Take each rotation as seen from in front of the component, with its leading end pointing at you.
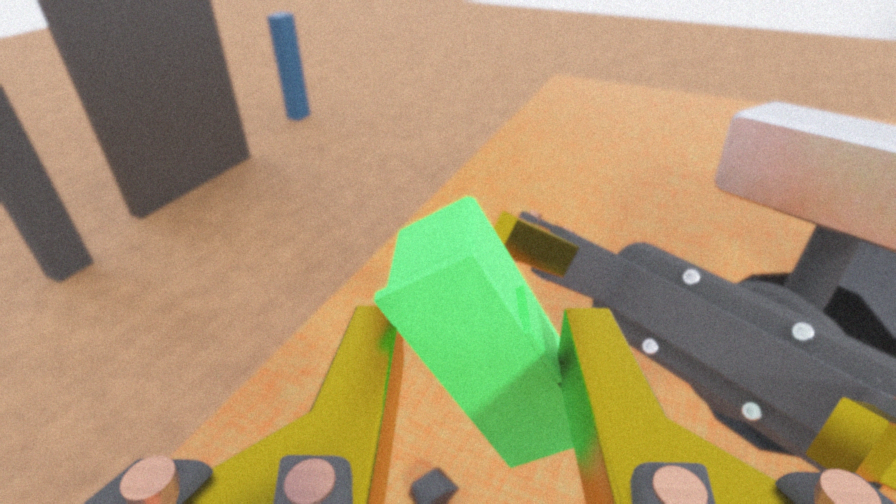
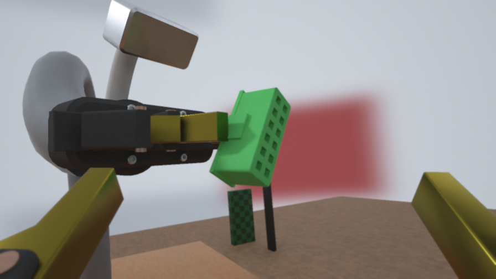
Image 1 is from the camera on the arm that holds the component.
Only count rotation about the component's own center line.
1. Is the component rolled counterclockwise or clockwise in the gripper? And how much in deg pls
Clockwise, 30°

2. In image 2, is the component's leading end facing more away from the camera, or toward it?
Toward
